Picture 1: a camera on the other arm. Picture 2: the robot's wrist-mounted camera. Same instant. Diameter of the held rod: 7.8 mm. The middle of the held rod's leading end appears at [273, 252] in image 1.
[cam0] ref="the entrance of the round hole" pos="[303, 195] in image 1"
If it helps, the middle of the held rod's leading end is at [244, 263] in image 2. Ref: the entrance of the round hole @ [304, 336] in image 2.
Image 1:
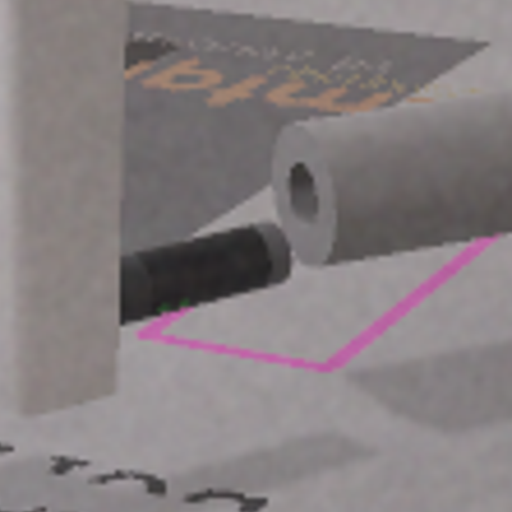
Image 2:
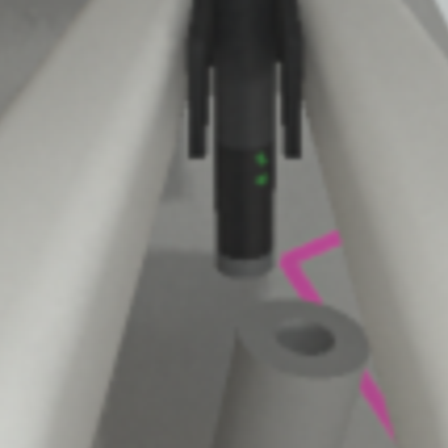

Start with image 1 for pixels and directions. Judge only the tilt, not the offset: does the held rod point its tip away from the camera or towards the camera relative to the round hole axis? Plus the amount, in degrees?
9° away

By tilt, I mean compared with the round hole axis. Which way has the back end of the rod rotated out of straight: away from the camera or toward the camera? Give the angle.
Toward the camera, 9°

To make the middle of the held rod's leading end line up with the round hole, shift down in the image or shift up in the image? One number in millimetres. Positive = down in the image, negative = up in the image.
-6.2

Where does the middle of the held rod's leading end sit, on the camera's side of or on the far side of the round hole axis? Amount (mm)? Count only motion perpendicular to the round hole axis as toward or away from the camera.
8.1 mm to the camera's side

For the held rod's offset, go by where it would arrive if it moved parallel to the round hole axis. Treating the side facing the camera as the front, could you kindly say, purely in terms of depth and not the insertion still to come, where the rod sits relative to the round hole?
In front of it
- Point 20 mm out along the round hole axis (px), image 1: [154, 220]
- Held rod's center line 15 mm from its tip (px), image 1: [167, 278]
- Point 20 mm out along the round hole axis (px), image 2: [334, 214]
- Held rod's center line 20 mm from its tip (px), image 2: [244, 131]
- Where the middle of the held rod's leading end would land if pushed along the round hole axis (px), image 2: [233, 314]
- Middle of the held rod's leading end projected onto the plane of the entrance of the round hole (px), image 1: [338, 241]
